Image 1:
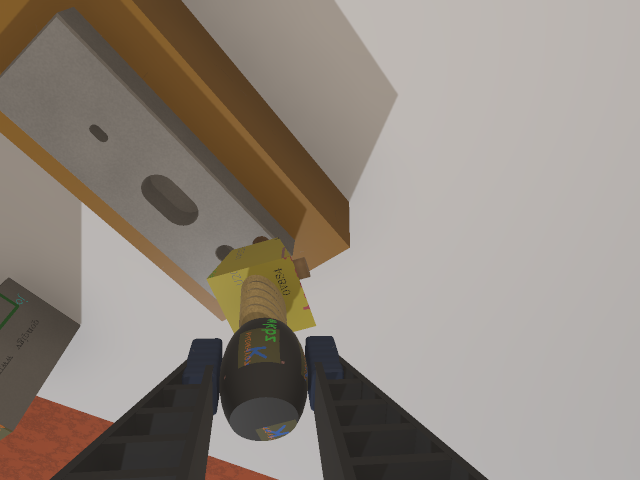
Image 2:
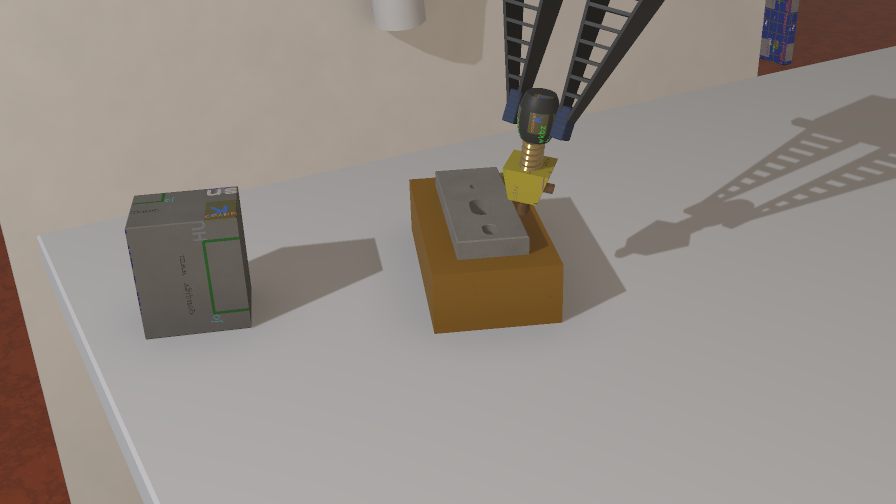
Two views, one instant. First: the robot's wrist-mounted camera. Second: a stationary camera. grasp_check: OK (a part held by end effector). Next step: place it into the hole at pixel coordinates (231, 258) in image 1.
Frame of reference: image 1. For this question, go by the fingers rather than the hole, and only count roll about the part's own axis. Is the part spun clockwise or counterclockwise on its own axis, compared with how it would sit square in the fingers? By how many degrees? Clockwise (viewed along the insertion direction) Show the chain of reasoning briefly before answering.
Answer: Across its leading end, its midline runs from (256, 251) to (271, 246)
Square in the fingers, that would run from (255, 249) to (272, 249)
So it's rolled about 19° counterclockwise
=> Counterclockwise, 19°

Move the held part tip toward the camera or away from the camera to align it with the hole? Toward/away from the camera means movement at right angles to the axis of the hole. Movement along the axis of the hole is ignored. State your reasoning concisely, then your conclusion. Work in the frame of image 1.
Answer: Image 1: leading end at (263, 249), hole at (231, 258)
Image 2: leading end at (523, 211), hole at (489, 229)
Let g be the gap along the axis, d the offset away from image 1's camera, and s the offset to the right in image 1
s ≈ 10.7 mm
In image 1 it looks -6.6 mm out along the axis: 0.63 g + 0.77 d - 0.03 s = -6.6
In image 2 it looks 10.0 mm out along the axis: 0.91 g - 0.29 d - 0.3 s = 10.0
Solving: g = 9.5 mm, d = -15.9 mm
=> Away

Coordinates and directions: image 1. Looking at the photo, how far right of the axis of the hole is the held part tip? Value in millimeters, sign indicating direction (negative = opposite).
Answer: 10.7

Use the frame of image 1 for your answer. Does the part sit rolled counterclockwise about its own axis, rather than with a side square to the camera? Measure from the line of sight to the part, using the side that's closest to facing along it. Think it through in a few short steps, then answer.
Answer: Across its leading end, its midline runs from (256, 251) to (271, 246)
Square to the camera, that would run from (255, 249) to (272, 249)
So it's rolled about 18° counterclockwise
=> Yes

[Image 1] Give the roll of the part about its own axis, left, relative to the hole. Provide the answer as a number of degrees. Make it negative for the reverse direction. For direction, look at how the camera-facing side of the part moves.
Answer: -23

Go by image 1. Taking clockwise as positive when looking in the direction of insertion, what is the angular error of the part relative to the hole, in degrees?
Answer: 23°

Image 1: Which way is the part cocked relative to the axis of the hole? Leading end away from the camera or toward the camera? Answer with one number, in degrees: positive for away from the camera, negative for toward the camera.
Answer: 4

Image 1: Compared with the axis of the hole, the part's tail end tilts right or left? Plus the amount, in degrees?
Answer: Right, 7°

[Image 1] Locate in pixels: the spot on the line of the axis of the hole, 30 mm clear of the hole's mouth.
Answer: (213, 312)

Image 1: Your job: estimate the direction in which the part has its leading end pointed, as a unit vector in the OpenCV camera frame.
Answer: [-0.11, -0.53, 0.84]

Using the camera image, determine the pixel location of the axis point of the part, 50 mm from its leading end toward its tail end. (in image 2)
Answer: (536, 128)

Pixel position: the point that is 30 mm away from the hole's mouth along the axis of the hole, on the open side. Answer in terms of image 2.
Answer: (489, 179)

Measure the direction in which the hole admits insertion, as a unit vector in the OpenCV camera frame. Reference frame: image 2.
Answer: [0.03, 0.90, 0.44]

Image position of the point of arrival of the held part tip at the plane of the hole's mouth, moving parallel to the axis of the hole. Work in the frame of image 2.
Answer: (523, 226)

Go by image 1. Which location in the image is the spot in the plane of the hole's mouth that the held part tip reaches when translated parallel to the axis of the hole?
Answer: (267, 234)

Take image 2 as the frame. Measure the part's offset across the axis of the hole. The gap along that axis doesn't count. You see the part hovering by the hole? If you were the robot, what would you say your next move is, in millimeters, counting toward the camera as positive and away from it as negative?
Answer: +3.7 mm

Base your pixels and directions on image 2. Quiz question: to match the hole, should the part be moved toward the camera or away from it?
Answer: Toward it

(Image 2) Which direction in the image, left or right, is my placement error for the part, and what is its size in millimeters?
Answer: Right, 18.7 mm
